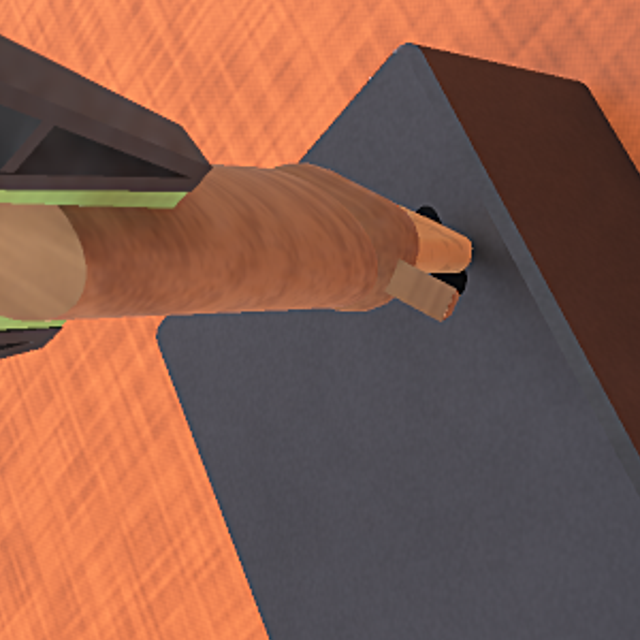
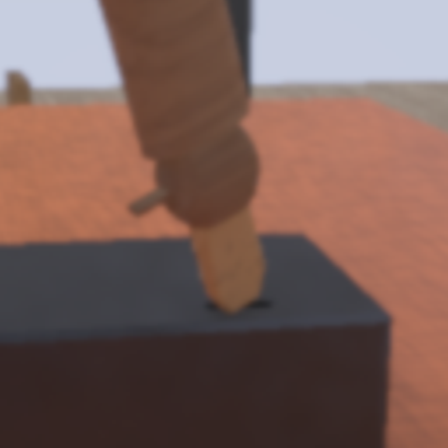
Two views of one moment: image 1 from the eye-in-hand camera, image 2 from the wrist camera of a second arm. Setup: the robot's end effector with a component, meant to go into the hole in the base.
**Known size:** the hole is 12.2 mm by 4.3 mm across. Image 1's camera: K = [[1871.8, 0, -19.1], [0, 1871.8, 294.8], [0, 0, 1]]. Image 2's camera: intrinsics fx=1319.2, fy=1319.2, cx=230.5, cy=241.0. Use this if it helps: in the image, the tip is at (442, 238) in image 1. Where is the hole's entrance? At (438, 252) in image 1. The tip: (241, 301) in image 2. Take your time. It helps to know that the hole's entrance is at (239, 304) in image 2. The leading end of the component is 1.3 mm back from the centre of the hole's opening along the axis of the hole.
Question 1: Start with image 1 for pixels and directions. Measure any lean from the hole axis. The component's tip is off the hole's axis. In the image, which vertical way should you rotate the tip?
Down
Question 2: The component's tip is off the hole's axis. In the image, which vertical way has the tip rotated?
Up
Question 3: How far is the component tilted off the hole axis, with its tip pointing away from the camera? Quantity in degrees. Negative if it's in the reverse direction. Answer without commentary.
19.6
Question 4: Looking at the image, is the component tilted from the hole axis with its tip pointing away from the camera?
Yes
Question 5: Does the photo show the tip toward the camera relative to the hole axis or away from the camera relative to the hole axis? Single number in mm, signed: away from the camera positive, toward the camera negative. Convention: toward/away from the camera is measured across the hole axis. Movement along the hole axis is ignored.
-1.7
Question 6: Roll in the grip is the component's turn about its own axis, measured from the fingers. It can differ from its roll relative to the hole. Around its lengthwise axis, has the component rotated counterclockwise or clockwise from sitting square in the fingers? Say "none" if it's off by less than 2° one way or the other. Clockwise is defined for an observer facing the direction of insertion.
Counterclockwise
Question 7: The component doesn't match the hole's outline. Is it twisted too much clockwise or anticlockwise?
anticlockwise
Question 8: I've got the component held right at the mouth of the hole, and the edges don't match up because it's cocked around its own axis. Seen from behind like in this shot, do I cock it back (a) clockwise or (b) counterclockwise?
a
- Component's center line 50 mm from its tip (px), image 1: (181, 235)
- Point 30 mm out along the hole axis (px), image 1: (222, 220)
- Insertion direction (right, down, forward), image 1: [0.85, 0.10, 0.51]
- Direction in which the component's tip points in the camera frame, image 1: [0.65, -0.02, 0.76]
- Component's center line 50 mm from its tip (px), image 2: (169, 25)
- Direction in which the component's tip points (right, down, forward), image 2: [0.22, 0.85, 0.48]
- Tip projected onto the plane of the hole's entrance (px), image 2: (241, 309)
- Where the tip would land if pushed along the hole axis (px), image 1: (451, 239)
